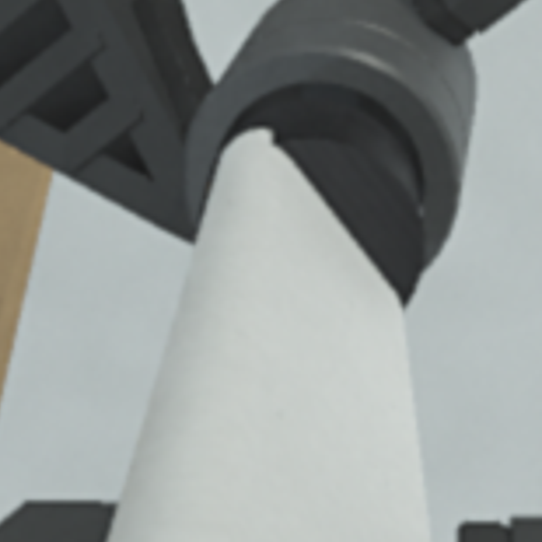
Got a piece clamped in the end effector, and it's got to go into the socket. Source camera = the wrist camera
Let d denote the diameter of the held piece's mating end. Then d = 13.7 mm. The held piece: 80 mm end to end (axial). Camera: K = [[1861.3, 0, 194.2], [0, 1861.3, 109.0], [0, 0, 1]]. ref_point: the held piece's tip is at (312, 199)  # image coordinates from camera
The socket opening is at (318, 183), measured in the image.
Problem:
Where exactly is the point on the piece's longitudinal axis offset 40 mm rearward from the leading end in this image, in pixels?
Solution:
(296, 493)
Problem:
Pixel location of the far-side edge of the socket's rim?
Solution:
(282, 273)
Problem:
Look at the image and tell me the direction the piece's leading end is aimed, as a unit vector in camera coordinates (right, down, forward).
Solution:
[0.08, -0.27, 0.96]
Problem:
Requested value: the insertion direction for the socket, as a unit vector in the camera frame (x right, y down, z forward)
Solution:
[0.19, -0.28, 0.94]
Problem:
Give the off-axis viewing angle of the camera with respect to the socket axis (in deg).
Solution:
20°
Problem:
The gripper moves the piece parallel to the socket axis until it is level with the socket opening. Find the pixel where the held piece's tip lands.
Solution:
(318, 183)
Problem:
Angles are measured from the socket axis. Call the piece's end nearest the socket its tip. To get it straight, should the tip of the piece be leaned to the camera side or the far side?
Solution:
Lean it 3° to the camera side.
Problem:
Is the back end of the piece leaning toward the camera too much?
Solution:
Yes
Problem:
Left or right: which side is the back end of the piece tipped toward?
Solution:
Right
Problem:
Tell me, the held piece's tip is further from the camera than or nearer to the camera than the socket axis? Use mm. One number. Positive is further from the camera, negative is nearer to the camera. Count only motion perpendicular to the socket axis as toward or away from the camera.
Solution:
0.0
